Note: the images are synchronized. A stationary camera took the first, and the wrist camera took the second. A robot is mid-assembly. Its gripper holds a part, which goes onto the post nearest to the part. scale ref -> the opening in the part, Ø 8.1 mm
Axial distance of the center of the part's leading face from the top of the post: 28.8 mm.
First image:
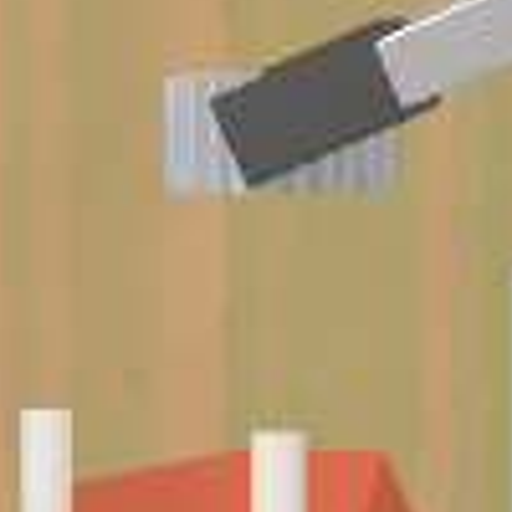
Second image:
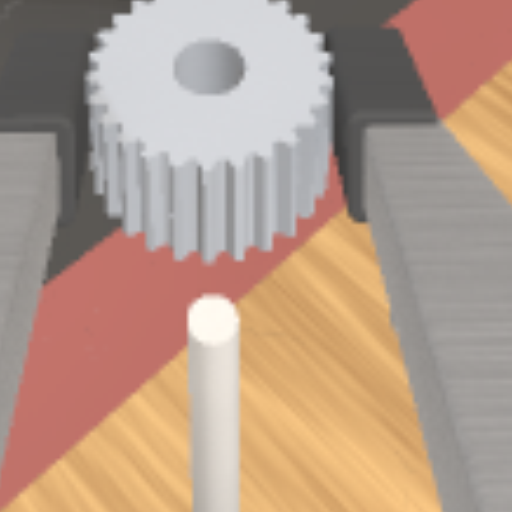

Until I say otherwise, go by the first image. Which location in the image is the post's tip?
(276, 433)

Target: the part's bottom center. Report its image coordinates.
(281, 189)

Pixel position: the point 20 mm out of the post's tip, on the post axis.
(276, 264)

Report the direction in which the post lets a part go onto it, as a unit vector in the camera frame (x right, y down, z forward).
[-0.01, 0.99, 0.13]

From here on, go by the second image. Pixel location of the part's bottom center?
(210, 155)

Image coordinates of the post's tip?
(212, 319)

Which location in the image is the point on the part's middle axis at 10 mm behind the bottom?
(209, 89)

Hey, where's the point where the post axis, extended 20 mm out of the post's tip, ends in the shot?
(211, 205)

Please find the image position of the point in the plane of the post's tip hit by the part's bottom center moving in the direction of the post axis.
(213, 325)

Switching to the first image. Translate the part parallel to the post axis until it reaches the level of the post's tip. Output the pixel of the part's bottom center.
(282, 433)

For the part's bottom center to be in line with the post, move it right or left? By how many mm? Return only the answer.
left, 1 mm

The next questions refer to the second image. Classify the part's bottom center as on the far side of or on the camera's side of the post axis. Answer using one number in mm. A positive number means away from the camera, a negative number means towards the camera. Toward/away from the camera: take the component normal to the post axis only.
-1

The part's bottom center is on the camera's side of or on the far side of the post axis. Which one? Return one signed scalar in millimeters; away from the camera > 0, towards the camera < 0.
-1

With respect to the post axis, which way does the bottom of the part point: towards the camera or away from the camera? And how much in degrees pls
0°
